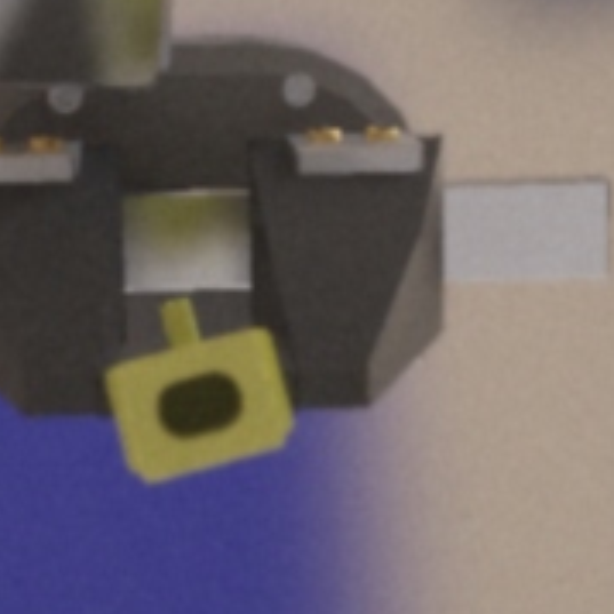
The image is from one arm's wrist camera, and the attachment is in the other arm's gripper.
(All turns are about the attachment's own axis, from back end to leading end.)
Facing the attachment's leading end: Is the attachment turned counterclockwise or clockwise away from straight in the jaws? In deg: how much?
14° counterclockwise
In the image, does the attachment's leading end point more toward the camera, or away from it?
toward
